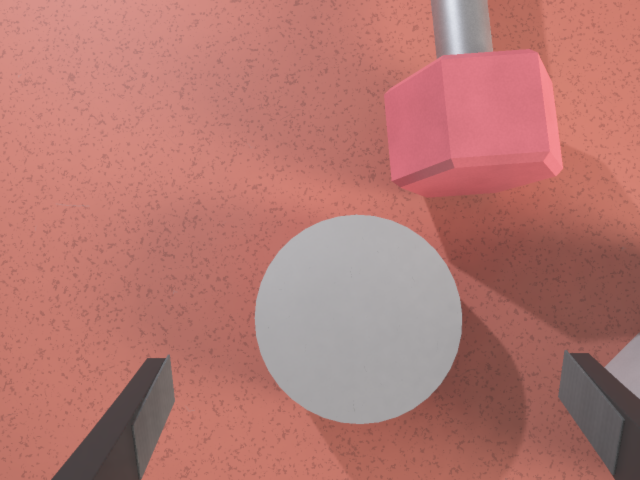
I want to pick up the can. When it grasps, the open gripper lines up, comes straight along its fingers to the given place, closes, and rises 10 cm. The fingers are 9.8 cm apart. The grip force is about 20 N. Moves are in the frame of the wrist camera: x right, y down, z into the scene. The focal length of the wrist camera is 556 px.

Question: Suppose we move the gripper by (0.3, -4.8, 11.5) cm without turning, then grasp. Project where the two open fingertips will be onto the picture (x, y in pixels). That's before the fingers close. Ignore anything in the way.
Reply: (244, 211) and (457, 209)

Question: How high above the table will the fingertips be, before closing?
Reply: 1.3 cm

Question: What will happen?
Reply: It slips out as the fingers close.

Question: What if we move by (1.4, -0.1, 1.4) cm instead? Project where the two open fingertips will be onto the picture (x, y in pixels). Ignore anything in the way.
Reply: (236, 363) and (590, 359)

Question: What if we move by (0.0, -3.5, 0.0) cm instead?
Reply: (172, 241) and (561, 236)

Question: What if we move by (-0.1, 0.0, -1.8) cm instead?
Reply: (148, 398) and (593, 393)

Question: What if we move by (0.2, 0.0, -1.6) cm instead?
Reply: (161, 396) and (601, 391)

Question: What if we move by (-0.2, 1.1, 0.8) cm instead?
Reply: (172, 412) and (539, 408)
